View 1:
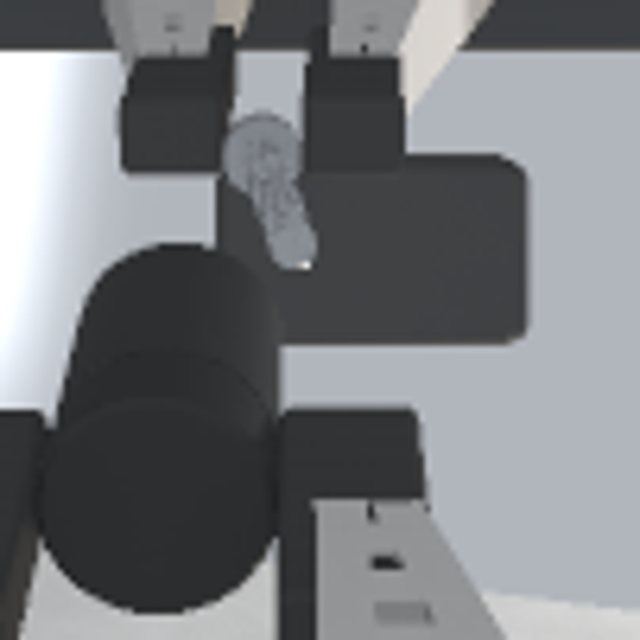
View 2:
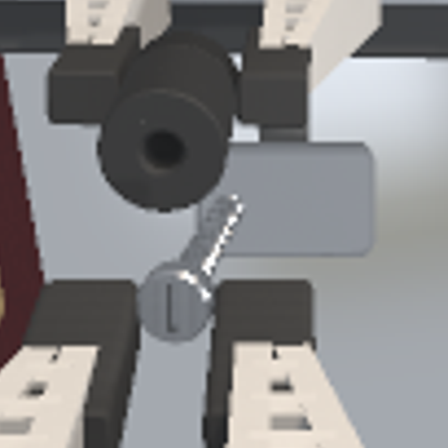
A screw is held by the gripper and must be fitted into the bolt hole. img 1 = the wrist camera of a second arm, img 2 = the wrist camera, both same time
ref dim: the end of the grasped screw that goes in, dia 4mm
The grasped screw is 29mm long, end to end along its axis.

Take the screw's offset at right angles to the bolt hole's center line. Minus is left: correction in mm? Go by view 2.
-9.5 mm

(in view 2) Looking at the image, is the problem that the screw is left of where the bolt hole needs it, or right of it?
It's right of it.

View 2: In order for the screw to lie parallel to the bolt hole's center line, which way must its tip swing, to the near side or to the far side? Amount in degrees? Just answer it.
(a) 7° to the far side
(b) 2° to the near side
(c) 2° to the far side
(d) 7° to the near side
b

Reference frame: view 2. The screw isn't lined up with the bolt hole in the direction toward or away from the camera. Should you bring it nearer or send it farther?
Nearer

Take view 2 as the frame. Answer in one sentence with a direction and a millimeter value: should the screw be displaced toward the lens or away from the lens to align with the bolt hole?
It should be displaced 1.3 mm toward the lens.
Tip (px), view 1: (293, 247)
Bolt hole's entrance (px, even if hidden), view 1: (180, 335)
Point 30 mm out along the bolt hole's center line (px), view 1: (199, 196)
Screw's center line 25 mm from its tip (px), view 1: (264, 161)
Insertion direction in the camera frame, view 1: [0.01, 0.29, -0.96]
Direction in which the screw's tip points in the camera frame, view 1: [0.12, 0.23, -0.97]
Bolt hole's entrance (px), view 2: (161, 152)
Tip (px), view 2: (228, 209)
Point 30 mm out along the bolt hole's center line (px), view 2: (126, 257)
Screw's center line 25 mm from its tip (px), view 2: (181, 292)
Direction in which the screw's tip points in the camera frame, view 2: [0.09, -0.22, 0.97]
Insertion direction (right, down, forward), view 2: [-0.02, -0.28, 0.96]
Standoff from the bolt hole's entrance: 8.9 mm
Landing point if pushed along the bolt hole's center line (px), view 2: (234, 181)
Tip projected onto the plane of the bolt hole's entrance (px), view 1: (292, 291)
